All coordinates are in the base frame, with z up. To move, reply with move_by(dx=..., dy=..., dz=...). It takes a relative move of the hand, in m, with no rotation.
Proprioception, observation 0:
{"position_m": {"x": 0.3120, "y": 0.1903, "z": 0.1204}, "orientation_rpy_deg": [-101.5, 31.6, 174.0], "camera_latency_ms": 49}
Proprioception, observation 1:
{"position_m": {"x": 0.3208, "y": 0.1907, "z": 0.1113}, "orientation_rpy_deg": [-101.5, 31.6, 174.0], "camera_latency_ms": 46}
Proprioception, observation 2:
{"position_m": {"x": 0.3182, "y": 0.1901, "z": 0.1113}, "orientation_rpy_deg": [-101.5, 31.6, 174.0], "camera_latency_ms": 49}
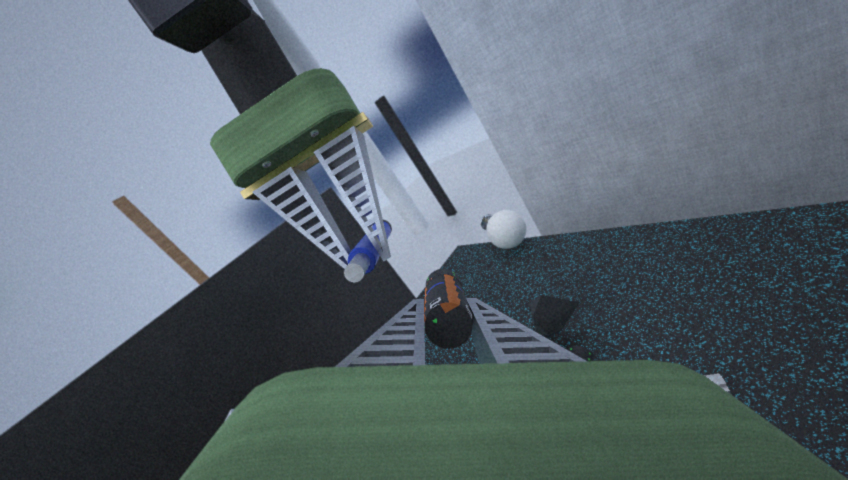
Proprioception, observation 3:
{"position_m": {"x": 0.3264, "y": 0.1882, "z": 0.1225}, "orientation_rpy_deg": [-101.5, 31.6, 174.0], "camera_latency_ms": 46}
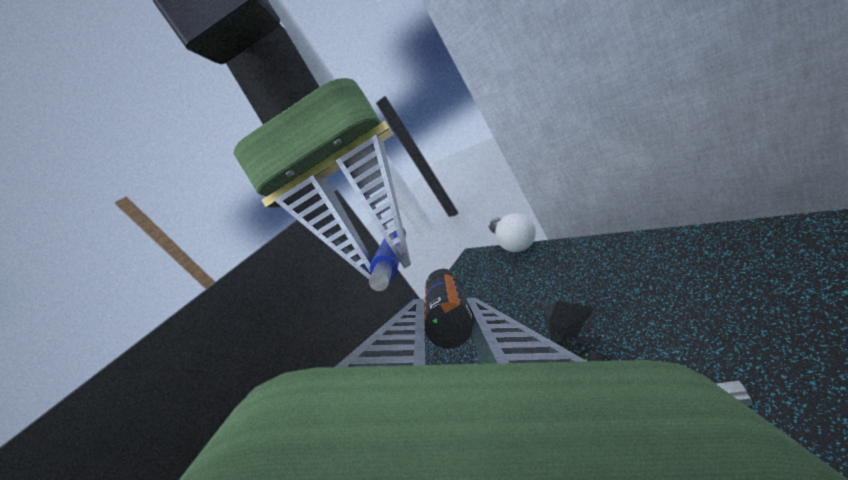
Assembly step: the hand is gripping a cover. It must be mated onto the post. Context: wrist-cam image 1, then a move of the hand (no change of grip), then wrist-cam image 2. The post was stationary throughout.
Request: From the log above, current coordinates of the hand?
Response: {"x": 0.3264, "y": 0.1882, "z": 0.1225}
